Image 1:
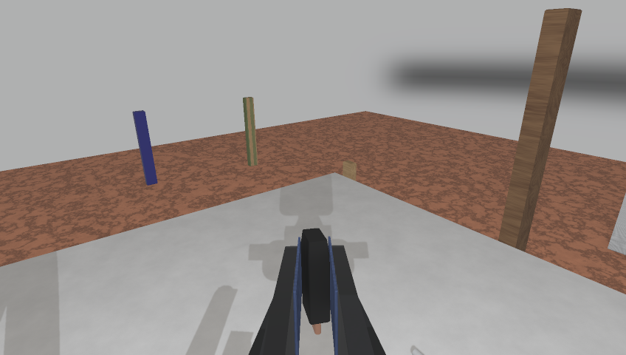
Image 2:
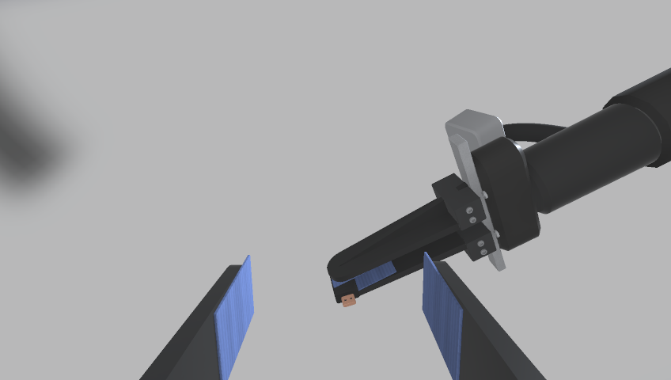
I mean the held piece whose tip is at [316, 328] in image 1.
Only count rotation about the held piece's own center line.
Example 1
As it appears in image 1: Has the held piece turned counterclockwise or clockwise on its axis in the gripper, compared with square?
Counterclockwise
